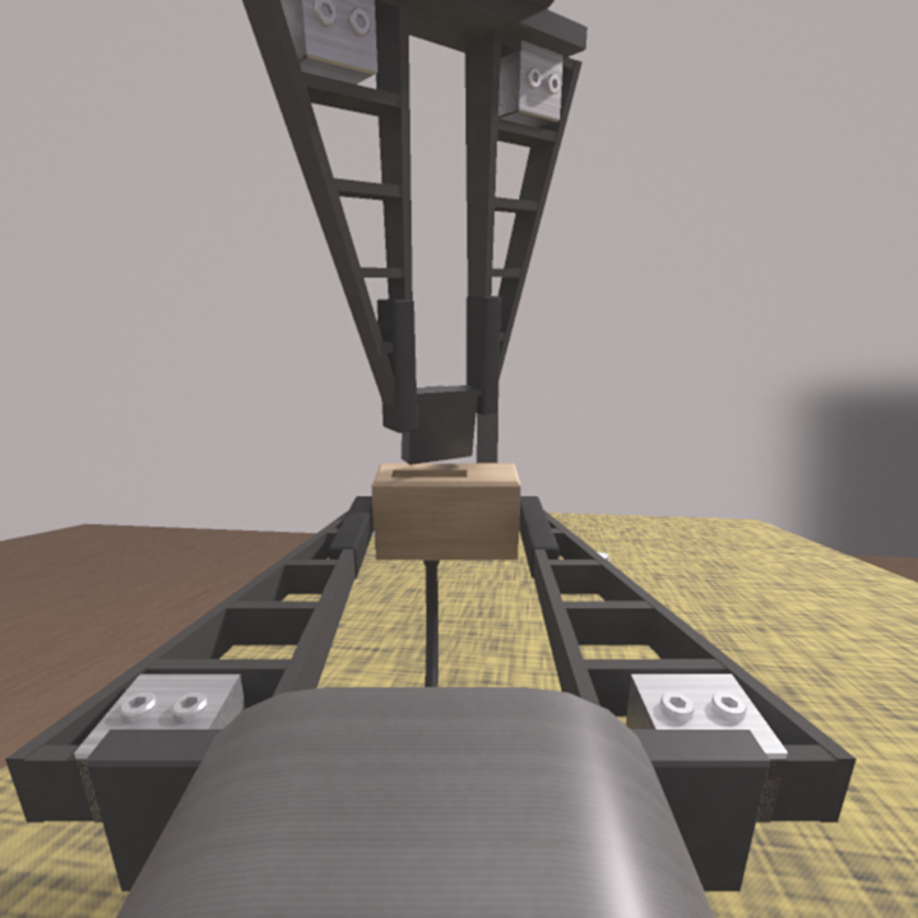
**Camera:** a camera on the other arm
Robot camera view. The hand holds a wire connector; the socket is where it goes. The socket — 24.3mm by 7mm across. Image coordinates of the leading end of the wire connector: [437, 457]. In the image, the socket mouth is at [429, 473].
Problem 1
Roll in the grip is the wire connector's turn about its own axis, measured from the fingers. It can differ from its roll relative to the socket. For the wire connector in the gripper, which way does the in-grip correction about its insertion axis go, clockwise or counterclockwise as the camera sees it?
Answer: counterclockwise

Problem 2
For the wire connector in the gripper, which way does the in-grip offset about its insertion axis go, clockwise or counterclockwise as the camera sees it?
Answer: clockwise

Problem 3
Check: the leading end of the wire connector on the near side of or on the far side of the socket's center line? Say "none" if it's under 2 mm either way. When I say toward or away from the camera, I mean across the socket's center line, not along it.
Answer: far side

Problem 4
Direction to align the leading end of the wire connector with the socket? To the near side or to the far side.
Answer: near side

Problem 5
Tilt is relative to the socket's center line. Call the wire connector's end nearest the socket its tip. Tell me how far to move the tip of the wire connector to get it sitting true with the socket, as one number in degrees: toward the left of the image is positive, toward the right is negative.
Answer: -4.3°

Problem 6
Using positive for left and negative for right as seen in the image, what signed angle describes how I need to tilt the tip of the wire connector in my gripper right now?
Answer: -4.3°

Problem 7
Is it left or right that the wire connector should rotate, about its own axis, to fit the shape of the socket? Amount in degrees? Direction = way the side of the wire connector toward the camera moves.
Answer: 32.3° left
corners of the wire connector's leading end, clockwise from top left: [399, 458], [462, 450], [473, 456], [409, 465]
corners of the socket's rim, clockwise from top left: [393, 469], [467, 469], [467, 477], [390, 477]
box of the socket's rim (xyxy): [390, 469, 467, 477]
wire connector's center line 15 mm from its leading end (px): [440, 413]
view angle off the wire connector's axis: 70.5°
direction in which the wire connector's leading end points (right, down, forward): [-0.07, 0.94, 0.33]
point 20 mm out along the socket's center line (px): [428, 413]
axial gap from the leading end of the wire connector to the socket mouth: 4 mm
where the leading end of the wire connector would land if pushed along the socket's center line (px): [437, 468]
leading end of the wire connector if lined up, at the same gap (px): [429, 462]
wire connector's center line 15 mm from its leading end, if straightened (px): [436, 413]
